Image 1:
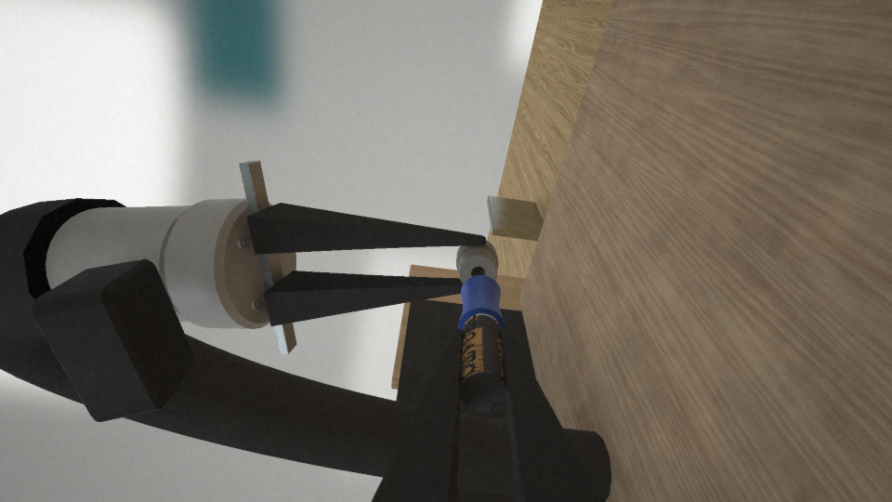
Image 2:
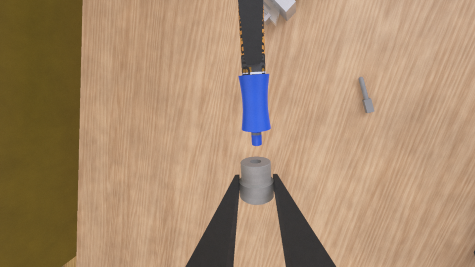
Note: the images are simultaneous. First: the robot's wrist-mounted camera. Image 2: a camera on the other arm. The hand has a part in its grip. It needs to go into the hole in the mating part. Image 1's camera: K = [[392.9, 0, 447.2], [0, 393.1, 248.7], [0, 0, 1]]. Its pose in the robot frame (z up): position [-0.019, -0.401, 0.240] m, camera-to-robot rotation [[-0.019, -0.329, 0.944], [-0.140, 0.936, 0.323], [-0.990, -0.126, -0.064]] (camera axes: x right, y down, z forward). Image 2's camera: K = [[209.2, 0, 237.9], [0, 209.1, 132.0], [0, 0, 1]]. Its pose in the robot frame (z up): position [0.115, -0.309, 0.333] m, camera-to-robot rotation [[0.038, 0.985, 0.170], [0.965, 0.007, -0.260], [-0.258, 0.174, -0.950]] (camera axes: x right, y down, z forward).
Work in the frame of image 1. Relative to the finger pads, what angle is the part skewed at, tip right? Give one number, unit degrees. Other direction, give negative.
0

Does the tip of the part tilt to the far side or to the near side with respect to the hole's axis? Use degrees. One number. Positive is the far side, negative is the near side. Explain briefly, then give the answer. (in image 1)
Tip at [480, 284]
50 mm back along its center line: [482, 344]
If it were straight, that would be at [487, 345]
The difference has a component of 1.6 px to the near side
At about 2.61 px/mm, that's 1.6 / 2.61 = 0.6 mm
Its back end leans asin(0.6 / 50) = 1° that way, so its tip points to the far side
Answer: 1

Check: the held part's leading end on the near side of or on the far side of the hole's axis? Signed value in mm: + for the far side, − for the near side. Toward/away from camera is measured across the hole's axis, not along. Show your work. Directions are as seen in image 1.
Image 1: tip at [480, 284], hole at [478, 273]
Image 2: tip at [256, 144], hole at [255, 161]
Let g be the gap along the axis, d the offset away from image 1's camera, and s the offset to the right in image 1
s ≈ 0.5 mm
In image 1 it looks 5.1 mm out along the axis: 0.38 g + 0.92 d = 5.1
In image 2 it looks 10.0 mm out along the axis: 0.93 g + 0.03 d + 0.35 s = 10.0
Solving: g = 10.5 mm, d = 1.2 mm
Answer: 1.2
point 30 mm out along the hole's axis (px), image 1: [481, 301]
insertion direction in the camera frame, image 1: [0.03, -0.32, 0.95]
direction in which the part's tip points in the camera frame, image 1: [0.07, -0.31, 0.95]
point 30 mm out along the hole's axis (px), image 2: [253, 112]
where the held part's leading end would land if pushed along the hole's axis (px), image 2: [257, 161]
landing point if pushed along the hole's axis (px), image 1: [479, 275]

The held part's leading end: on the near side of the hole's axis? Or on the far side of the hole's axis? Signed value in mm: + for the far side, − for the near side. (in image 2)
0.6
